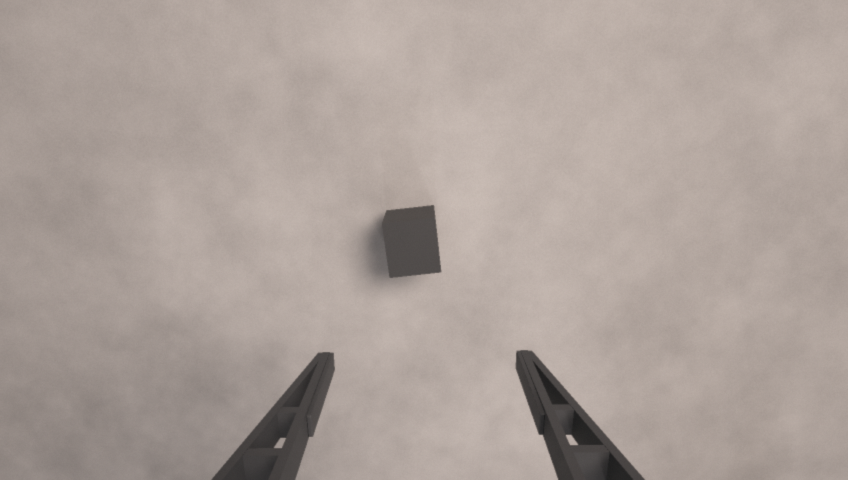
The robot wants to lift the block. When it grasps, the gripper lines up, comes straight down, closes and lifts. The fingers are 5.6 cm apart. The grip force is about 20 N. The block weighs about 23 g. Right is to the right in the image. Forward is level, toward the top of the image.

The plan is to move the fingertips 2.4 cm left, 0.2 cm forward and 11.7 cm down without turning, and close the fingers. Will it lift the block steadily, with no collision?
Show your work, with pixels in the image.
Open fingertips: (328, 244) and (431, 243)
Their height above the table: 2.0 cm
Way in: a finger hits the block at (432, 255).
Answer: No.

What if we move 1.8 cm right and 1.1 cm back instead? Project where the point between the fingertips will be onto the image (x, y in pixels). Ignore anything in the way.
(481, 391)

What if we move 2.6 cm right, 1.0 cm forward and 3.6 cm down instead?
(494, 288)

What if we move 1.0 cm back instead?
(425, 387)

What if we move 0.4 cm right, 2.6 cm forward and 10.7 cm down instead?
(432, 205)
